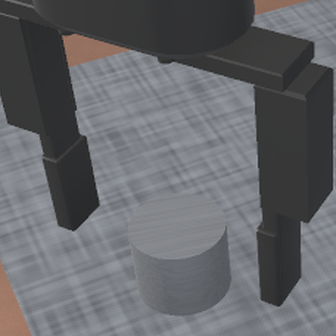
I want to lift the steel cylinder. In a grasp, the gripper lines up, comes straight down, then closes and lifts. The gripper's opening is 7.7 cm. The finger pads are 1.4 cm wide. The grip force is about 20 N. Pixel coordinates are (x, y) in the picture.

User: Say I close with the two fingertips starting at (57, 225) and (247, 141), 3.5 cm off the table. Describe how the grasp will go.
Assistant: The fingers miss it, and close on air.
